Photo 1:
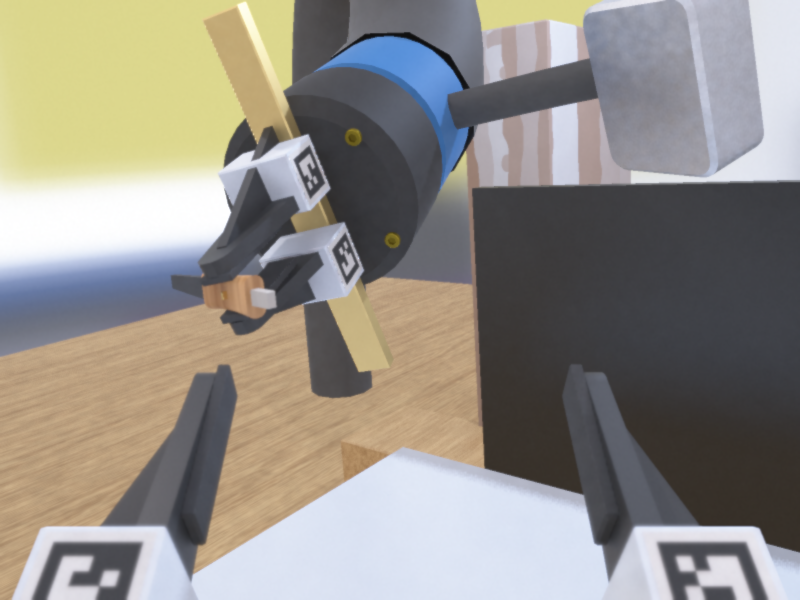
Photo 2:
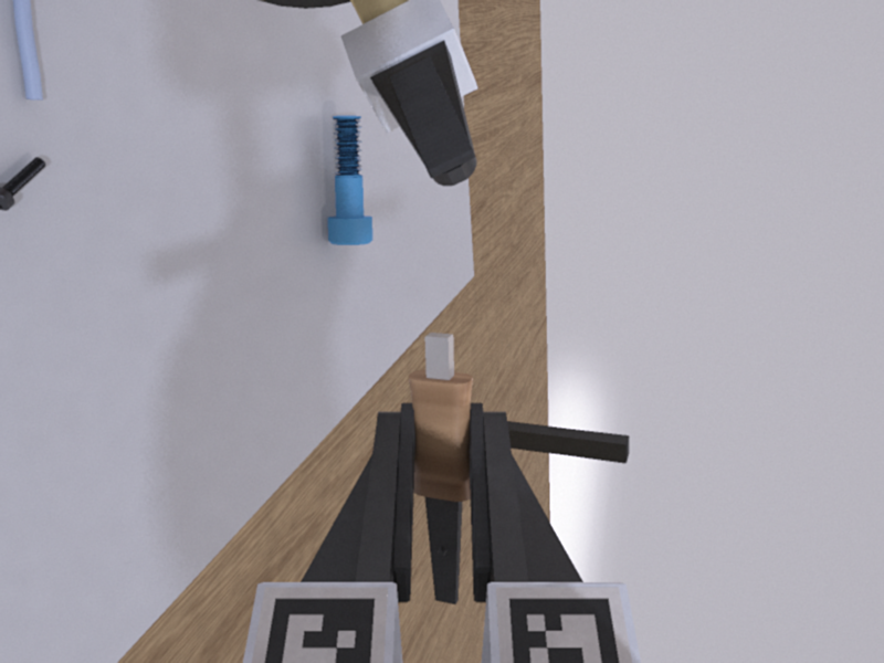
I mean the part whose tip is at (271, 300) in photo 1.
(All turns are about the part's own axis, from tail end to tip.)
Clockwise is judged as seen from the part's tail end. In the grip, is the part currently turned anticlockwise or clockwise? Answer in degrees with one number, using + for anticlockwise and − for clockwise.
21

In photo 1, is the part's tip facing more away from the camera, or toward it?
toward

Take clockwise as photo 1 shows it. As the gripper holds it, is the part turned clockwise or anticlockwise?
clockwise
